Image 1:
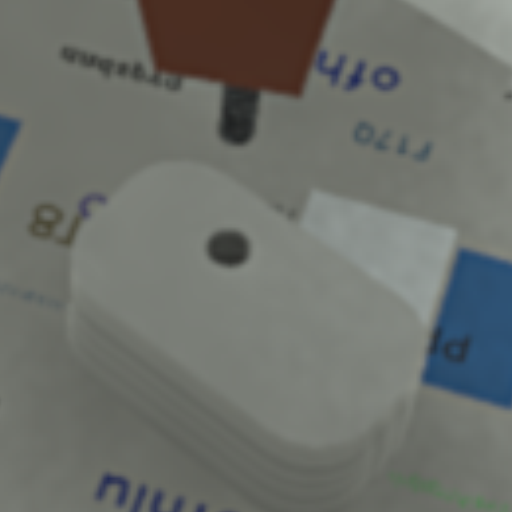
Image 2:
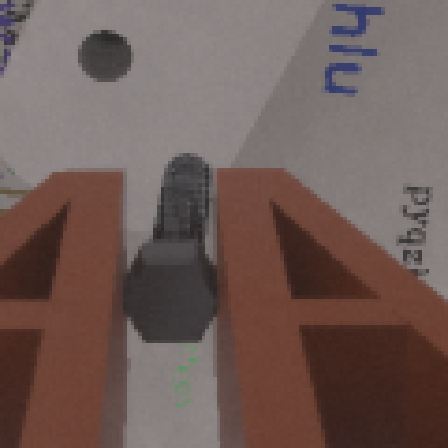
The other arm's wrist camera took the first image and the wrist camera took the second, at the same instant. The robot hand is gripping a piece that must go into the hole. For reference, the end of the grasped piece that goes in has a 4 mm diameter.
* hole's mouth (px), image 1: (228, 248)
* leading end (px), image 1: (236, 132)
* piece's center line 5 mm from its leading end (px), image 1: (240, 103)
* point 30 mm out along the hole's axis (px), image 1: (246, 101)
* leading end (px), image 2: (188, 175)
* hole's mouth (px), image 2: (105, 56)
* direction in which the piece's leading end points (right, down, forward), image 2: [0.07, -0.21, 0.98]
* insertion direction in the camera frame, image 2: [0.03, -0.21, 0.98]
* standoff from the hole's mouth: 36 mm
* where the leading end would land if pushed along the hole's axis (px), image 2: (190, 55)
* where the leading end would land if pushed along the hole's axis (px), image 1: (216, 306)
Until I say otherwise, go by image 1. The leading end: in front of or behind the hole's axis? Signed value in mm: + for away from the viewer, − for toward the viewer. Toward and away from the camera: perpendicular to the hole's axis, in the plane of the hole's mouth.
-9
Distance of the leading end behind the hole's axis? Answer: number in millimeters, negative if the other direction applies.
-9
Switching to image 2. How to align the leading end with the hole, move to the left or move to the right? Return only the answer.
left
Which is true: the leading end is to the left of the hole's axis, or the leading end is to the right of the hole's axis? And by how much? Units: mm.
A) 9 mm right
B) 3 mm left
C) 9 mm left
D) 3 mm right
A
